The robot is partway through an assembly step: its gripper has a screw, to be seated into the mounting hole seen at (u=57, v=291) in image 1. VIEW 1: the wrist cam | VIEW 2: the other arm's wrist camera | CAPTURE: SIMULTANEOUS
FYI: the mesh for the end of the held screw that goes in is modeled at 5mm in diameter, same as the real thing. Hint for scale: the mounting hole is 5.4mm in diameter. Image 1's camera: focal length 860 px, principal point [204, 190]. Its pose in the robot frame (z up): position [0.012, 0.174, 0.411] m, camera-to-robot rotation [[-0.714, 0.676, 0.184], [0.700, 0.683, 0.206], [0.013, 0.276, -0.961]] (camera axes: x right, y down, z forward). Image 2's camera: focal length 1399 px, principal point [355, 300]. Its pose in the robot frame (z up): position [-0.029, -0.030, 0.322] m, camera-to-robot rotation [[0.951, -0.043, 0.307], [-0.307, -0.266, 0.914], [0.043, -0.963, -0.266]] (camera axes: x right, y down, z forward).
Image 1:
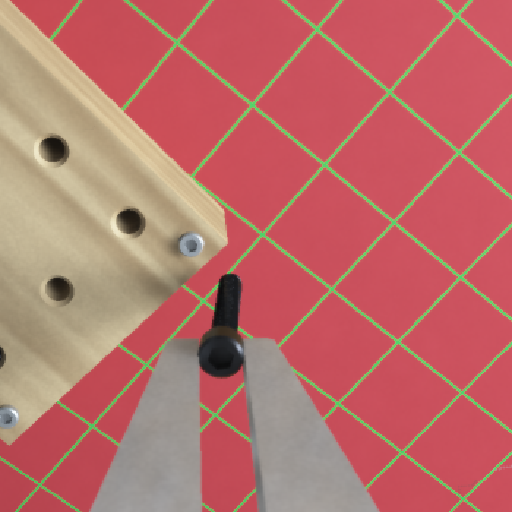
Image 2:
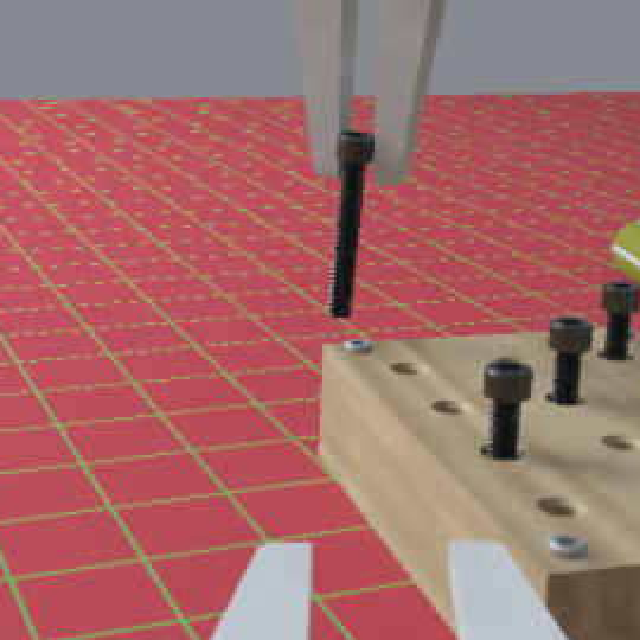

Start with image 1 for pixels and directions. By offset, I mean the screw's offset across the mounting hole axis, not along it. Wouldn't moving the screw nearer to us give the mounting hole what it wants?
No

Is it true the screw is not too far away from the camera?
Yes

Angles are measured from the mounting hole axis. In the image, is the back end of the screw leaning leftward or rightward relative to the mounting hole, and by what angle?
Leftward, 5°

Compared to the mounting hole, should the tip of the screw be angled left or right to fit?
Left.

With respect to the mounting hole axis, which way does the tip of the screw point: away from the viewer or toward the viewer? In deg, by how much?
away, 2°

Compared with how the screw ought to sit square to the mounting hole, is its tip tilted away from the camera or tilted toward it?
Away from the camera

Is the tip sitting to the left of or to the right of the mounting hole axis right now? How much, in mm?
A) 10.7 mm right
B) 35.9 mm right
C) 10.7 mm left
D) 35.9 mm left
B
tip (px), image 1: [230, 283]
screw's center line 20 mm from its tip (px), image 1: [225, 319]
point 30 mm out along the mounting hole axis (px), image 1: [31, 356]
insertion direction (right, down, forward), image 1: [-0.01, -0.28, 0.96]
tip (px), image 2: [339, 314]
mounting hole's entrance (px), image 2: [515, 362]
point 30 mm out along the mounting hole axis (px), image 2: [526, 210]
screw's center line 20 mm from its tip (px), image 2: [348, 220]
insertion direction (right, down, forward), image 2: [-0.04, 0.96, 0.27]
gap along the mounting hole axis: 4.2 mm
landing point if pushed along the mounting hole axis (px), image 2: [338, 334]
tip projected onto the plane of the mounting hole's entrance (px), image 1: [229, 276]

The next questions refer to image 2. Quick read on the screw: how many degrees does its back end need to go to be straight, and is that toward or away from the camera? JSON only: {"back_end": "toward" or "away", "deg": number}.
{"back_end": "away", "deg": 5}

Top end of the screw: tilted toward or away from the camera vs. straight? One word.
toward
